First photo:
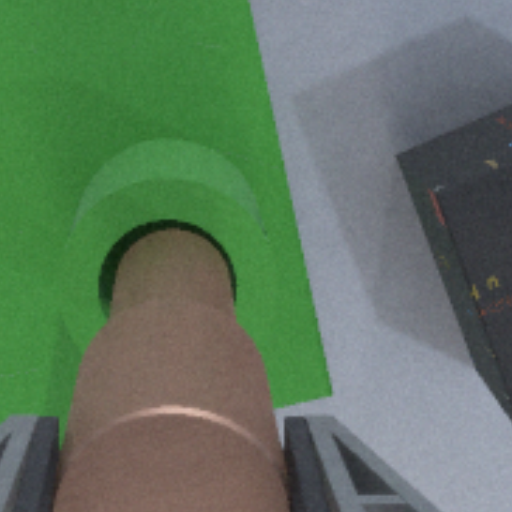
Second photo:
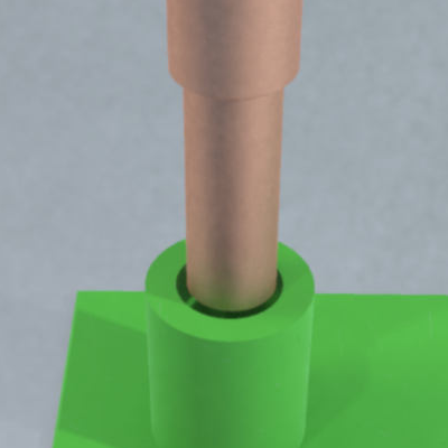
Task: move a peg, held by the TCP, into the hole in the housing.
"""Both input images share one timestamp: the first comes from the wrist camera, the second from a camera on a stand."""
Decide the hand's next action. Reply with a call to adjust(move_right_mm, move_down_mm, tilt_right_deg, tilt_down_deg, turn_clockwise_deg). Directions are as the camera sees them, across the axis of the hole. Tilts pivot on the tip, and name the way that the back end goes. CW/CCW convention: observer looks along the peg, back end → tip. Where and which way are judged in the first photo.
adjust(-0.9, 0.7, 0, 0, 0)
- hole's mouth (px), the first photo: [167, 288]
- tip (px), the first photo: [172, 286]
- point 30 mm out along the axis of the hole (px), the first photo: [166, 338]
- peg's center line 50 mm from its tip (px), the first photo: [172, 379]
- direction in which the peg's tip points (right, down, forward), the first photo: [0.00, -0.38, 0.92]
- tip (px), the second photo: [231, 281]
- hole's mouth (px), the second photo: [229, 283]
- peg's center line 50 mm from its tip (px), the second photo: [233, 87]
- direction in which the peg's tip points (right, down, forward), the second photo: [0.04, 0.79, 0.62]
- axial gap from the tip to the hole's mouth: 1 mm
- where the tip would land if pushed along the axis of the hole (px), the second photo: [231, 286]
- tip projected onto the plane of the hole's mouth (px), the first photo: [172, 284]
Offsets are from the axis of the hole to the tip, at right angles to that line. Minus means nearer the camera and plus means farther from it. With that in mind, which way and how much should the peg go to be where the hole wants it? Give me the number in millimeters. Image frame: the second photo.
+1 mm
